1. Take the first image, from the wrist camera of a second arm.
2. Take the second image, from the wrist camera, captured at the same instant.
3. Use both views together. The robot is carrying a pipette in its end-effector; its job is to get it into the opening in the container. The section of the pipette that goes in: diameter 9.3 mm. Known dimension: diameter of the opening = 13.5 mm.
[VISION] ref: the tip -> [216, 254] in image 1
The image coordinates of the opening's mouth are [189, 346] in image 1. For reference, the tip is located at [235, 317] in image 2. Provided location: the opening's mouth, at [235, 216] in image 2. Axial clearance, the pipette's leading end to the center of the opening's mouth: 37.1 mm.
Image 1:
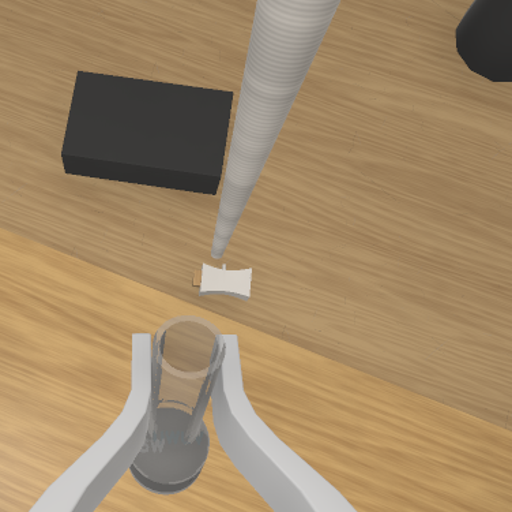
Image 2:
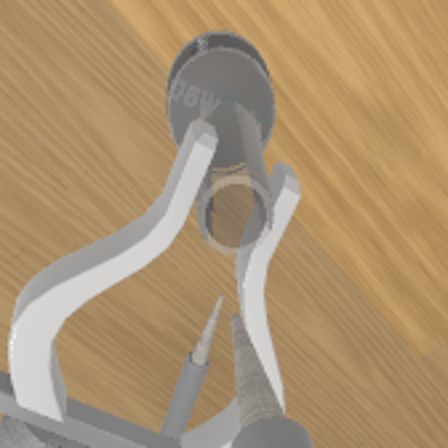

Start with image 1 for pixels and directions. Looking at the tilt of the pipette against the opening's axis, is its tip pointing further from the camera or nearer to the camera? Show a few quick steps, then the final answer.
Tip at [216, 254]
30 mm back along its center line: [279, 57]
If it were straight, that would be at [262, 61]
The difference has a component of 7.4 px further from the camera
At about 5.99 px/mm, that's 7.4 / 5.99 = 1.2 mm
Its rear end leans asin(1.2 / 30) = 2° that way, so its tip points nearer to the camera
Answer: Nearer
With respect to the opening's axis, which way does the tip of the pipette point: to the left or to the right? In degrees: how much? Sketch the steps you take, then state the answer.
Tip at [216, 254]
30 mm back along its center line: [279, 57]
If it were straight, that would be at [262, 61]
The difference has a component of 15.8 px to the right
At about 9.64 px/mm, that's 15.8 / 9.64 = 1.6 mm
Its rear end leans asin(1.6 / 30) = 3° that way, so its tip points to the left
Answer: Left, 3°
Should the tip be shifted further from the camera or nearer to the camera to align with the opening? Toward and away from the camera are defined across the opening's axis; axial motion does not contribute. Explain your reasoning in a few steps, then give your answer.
Image 1: tip at [216, 254], opening at [189, 346]
Image 2: tip at [235, 317], opening at [235, 216]
Let g be the gap along the axis, d the offset away from image 1's camera, and s the offset to the right in image 1
s ≈ 1.2 mm
In image 1 it looks 15.0 mm out along the axis: 0.51 g + 0.86 d - 0.01 s = 15.0
In image 2 it looks 17.5 mm out along the axis: 0.37 g - 0.62 d + 0.69 s = 17.5
Solving: g = 37.3 mm, d = -4.6 mm
Answer: Further
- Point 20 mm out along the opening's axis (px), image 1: [200, 293]
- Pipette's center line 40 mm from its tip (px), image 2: [264, 430]
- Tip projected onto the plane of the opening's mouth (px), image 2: [226, 237]
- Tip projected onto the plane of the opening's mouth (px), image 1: [190, 364]
